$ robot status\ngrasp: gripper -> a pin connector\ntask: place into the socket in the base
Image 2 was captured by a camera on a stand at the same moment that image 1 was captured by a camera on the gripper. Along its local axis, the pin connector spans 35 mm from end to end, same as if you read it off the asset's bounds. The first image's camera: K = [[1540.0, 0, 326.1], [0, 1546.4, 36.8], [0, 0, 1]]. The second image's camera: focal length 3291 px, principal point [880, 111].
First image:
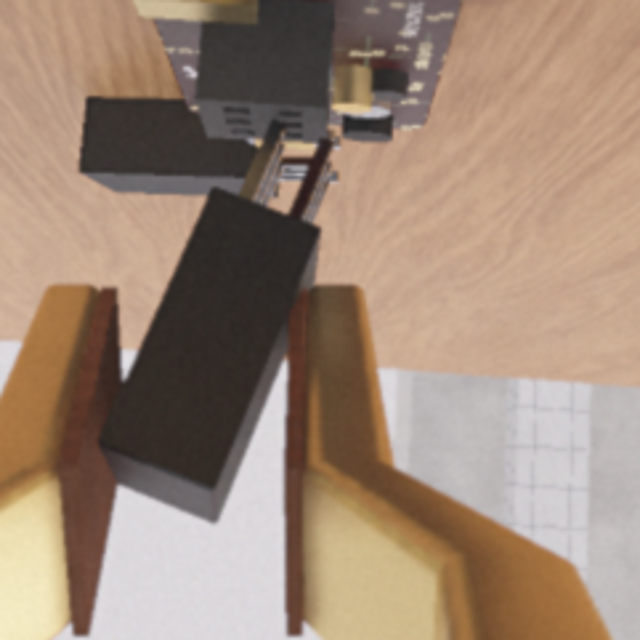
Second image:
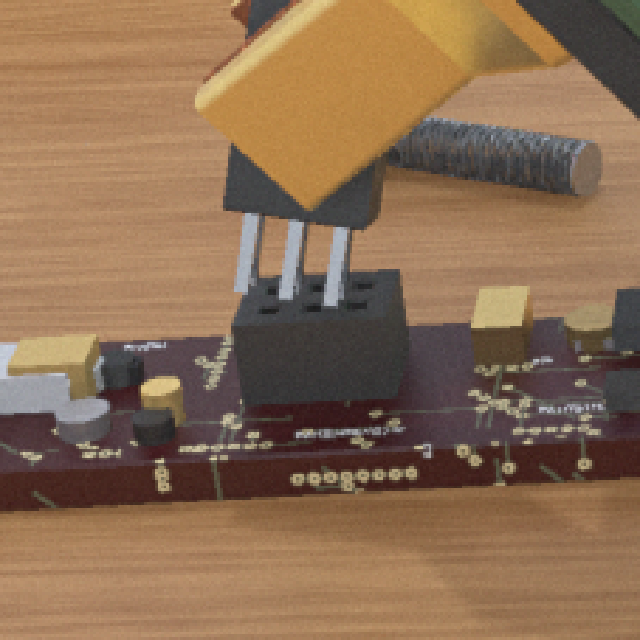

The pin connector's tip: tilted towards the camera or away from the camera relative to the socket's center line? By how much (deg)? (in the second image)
15° towards
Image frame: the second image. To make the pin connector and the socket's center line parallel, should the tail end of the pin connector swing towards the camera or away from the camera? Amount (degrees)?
15° towards
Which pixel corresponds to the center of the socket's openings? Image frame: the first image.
[264, 123]
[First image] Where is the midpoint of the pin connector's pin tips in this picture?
[301, 153]
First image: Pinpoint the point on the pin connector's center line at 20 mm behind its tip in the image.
[224, 333]
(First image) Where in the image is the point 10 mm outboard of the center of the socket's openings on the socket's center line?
[256, 223]
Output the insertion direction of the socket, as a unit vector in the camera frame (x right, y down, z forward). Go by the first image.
[0.07, -0.96, 0.26]
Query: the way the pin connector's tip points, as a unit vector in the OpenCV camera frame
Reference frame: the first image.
[0.36, -0.82, 0.44]
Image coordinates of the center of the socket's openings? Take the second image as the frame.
[316, 296]
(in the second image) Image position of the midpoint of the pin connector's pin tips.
[290, 294]
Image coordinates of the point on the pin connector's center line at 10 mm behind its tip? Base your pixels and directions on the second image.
[302, 208]
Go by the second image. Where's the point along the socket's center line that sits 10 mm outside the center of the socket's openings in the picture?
[305, 218]
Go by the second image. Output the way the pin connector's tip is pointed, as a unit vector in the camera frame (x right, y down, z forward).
[-0.16, 0.98, 0.10]
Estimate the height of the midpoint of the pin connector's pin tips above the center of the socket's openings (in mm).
2.4
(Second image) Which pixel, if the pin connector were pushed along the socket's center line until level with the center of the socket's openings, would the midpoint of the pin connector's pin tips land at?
[292, 313]
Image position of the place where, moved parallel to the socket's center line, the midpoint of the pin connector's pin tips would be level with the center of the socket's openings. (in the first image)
[303, 130]
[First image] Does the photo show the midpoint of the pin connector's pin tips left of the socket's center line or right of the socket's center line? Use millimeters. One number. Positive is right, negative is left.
4.0
